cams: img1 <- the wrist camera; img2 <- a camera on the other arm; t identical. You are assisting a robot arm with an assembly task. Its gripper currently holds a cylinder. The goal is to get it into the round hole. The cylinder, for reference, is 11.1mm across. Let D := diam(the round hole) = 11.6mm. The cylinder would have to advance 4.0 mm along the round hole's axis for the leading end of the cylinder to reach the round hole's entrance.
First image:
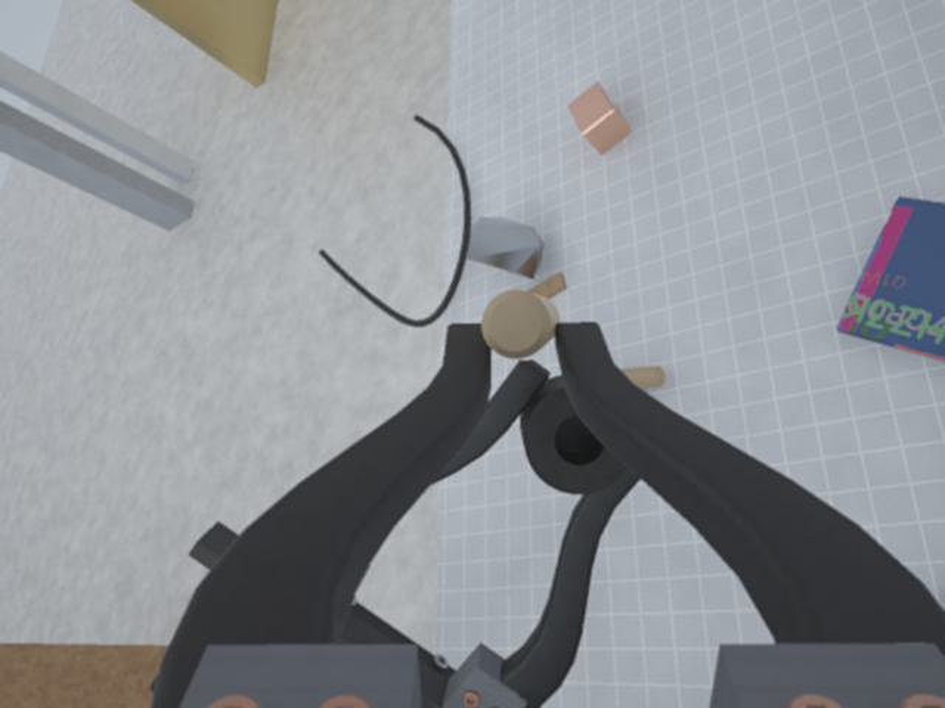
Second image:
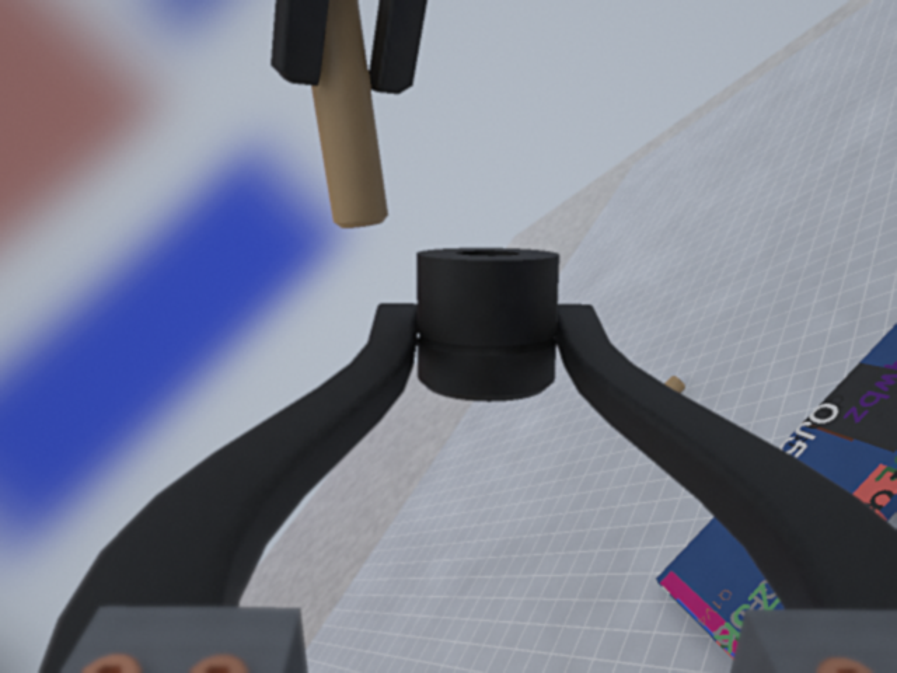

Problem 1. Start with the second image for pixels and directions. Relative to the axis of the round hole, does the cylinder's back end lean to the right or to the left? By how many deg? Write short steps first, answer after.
Tip at (362, 225)
30 mm back along its center line: (337, 65)
If it were straight, that would be at (358, 66)
The difference has a component of 19.7 px to the left
At about 5.32 px/mm, that's 19.7 / 5.32 = 3.7 mm
Its back end leans asin(3.7 / 30) = 7° that way, so its tip points to the right
=> 7 degrees left
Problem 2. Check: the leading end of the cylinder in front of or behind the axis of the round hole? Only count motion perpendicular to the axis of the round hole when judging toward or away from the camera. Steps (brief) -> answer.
The second image: tip at (362, 225), round hole at (487, 253)
The first image: tip at (535, 320), round hole at (579, 440)
Let g be the gap along the axis, d the offset away from the second image's camera, and s the offset to the right in the second image
s ≈ -23.6 mm
In the second image it looks 5.3 mm out along the axis: 1.0 g + 0.09 d + 0.01 s = 5.3
In the first image it looks 5.7 mm across the axis (right is positive): 0.91 d + 0.42 s = 5.7
Solving: g = 4.0 mm, d = 17.2 mm
=> behind
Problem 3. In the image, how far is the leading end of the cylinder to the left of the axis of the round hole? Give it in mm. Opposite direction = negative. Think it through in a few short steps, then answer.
Tip at (362, 225), round hole at (487, 253)
Gap along the axis ≈ 4.0 mm
Pushed straight in, it lands at (362, 245)
Its miss has a component of 124.7 px to the left
Scale that way ≈ 5.29 px/mm
Offset = 124.7 / 5.29 = 23.6 mm
=> 23.6
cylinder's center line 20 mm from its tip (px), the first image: (527, 322)
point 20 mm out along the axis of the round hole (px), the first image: (592, 460)
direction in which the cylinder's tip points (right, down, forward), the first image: [0.15, -0.05, 0.99]
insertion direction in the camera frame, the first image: [0.02, -0.07, 1.00]
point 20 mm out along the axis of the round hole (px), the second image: (489, 136)
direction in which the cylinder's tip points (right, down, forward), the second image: [0.12, 0.96, 0.26]
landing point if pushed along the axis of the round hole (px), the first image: (533, 320)
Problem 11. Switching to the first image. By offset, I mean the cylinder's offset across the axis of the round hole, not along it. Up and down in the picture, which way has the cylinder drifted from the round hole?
Up
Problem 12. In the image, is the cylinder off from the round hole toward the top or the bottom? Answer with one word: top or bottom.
top
